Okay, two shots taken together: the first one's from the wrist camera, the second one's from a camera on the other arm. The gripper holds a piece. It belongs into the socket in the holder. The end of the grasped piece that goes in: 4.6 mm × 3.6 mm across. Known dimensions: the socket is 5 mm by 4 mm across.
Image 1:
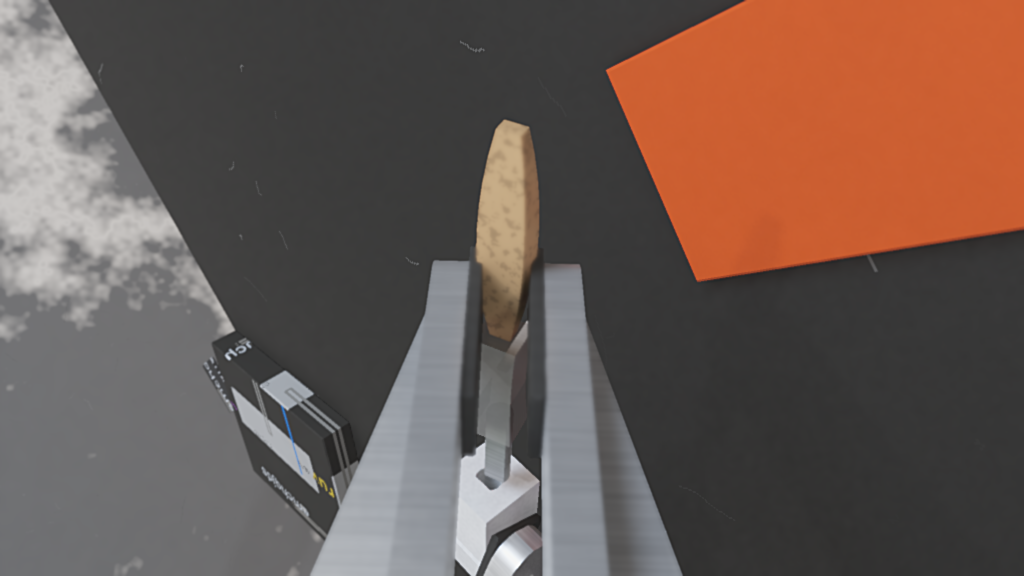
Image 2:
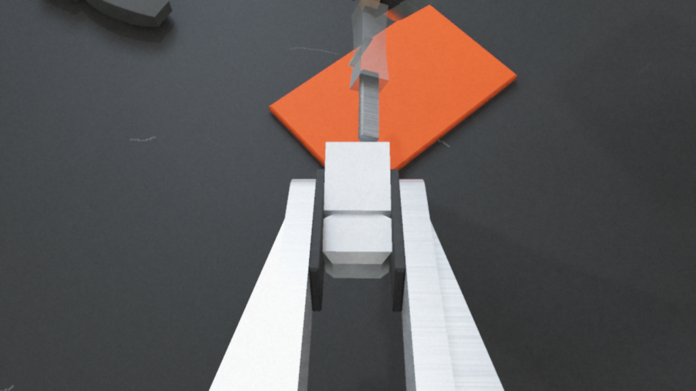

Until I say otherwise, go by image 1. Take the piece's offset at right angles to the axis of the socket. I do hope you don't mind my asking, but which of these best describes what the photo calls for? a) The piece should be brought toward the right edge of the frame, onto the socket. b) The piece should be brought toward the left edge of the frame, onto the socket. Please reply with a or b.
b
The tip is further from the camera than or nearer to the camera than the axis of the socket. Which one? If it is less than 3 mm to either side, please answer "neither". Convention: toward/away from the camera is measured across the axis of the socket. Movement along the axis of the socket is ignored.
neither
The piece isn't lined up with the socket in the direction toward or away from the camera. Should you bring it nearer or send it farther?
Farther
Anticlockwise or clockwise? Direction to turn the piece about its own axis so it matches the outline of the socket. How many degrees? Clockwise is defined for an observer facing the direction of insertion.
clockwise, 22°
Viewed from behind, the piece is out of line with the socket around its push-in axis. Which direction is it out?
Counterclockwise
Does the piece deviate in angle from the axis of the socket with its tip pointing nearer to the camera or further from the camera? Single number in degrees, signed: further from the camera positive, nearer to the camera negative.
1
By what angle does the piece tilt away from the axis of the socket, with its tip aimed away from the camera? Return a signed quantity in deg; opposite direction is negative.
1
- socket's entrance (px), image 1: (489, 478)
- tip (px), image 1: (497, 473)
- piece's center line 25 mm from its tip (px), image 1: (501, 383)
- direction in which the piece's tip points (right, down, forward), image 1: [-0.04, 0.73, 0.68]
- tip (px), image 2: (368, 138)
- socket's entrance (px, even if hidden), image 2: (357, 157)
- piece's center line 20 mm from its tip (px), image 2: (369, 65)
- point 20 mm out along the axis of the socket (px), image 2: (357, 81)
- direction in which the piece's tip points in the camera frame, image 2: [-0.02, 0.90, -0.43]
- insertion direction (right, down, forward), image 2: [-0.01, 0.90, -0.43]
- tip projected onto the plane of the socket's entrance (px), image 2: (368, 156)
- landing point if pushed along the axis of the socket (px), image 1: (496, 487)
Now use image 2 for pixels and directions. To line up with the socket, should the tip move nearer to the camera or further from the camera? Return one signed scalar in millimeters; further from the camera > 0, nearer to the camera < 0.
0.3
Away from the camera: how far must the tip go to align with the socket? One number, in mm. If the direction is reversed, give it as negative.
0.3
